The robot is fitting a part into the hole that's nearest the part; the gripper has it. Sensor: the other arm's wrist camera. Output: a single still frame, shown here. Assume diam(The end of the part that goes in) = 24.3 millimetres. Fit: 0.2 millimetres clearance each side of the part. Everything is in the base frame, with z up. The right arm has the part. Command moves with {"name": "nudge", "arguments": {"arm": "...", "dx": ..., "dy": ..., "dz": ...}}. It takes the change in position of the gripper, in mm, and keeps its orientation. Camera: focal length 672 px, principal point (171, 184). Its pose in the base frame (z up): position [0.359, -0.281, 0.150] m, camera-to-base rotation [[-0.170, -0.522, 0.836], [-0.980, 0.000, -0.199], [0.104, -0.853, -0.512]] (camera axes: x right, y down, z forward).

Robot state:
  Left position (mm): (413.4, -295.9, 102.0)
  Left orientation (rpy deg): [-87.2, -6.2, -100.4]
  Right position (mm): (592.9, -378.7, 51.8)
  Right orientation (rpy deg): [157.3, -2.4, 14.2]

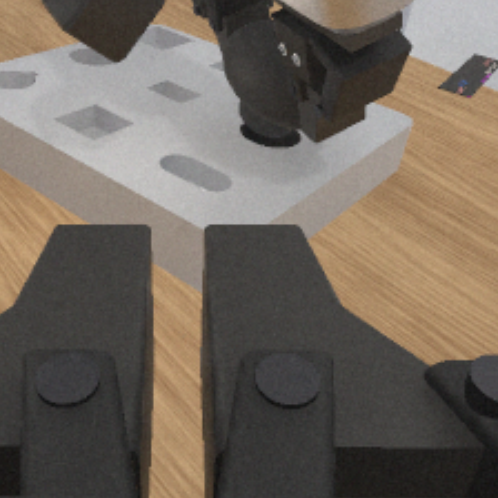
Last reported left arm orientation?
[-87.2, -6.2, -100.4]
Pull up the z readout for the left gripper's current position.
102.0
